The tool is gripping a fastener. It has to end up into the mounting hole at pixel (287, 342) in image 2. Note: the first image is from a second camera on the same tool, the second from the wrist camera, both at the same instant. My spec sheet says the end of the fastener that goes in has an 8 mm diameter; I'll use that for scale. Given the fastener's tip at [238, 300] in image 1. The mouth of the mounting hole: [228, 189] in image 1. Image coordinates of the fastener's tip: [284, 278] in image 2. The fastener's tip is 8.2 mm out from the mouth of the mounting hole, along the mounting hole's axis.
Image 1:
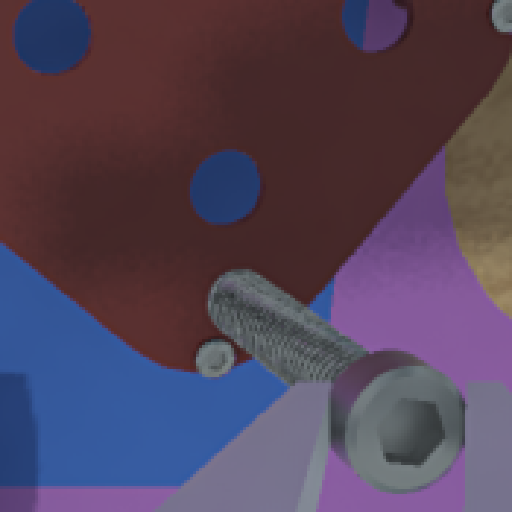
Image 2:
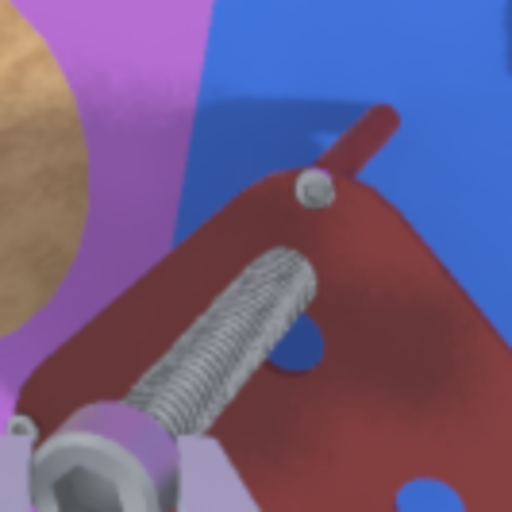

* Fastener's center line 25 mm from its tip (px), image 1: [304, 351]
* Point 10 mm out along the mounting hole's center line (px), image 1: [252, 203]
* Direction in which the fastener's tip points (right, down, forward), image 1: [-0.40, -0.15, 0.91]
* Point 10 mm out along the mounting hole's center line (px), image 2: [262, 374]
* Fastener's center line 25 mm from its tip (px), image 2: [212, 360]
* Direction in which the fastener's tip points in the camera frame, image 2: [0.39, -0.43, 0.81]
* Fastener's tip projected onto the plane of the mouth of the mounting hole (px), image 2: [304, 255]
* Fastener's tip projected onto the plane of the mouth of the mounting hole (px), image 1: [218, 286]

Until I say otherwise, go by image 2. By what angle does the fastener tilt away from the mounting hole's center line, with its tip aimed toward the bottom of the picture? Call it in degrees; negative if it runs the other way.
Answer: 0.0

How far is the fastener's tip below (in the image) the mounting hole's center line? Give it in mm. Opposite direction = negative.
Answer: -12.0

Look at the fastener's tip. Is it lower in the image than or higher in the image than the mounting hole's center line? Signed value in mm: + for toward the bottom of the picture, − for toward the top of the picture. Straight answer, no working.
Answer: -12.0
